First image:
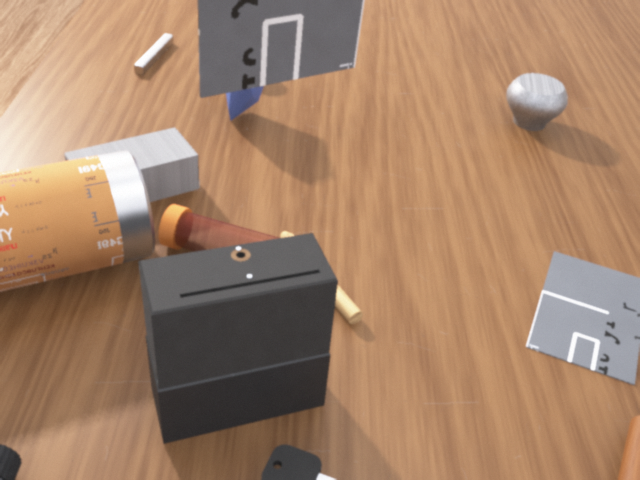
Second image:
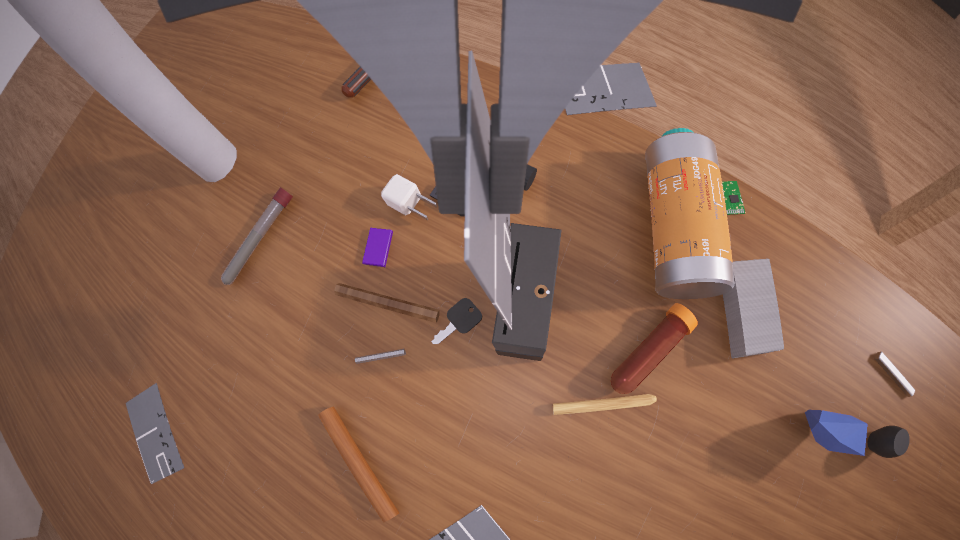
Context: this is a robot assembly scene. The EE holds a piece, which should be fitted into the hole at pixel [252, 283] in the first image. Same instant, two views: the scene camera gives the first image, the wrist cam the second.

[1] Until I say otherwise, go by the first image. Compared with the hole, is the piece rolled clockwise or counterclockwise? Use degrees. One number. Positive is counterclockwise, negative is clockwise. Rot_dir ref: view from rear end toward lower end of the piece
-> 9
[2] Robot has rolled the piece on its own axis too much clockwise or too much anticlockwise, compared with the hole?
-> anticlockwise
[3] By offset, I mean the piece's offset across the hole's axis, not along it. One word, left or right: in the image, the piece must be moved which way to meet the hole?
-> left
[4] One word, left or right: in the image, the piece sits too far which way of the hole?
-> right
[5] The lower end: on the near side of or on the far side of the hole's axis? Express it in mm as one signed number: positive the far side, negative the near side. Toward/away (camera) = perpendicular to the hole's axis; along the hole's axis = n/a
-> 5.0
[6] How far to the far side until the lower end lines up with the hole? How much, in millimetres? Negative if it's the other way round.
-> -5.0
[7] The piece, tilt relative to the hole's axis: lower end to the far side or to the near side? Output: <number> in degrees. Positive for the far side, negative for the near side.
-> 4
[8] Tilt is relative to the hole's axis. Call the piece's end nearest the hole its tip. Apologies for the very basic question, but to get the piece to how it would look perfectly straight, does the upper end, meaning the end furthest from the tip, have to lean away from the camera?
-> Yes
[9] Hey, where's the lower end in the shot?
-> (280, 81)
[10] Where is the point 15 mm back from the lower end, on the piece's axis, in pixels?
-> (283, 38)
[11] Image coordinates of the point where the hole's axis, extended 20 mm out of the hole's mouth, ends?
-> (252, 243)
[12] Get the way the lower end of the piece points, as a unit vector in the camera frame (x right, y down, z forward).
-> [-0.09, 0.72, 0.69]
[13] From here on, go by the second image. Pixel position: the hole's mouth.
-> (511, 287)
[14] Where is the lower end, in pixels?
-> (509, 260)
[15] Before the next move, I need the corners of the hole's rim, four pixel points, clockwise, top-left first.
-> (516, 242), (520, 242), (506, 334), (502, 333)
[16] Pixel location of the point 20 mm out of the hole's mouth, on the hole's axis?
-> (510, 278)
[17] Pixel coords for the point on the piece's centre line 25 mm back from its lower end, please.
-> (502, 238)
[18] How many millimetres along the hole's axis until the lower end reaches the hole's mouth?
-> 82.5 mm
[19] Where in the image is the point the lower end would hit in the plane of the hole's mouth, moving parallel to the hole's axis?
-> (513, 302)
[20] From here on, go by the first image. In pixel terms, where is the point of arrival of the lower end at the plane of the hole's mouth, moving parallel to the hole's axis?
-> (272, 275)
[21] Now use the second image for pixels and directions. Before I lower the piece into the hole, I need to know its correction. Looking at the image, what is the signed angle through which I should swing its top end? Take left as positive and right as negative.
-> -4°
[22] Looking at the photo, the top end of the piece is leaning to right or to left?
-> left
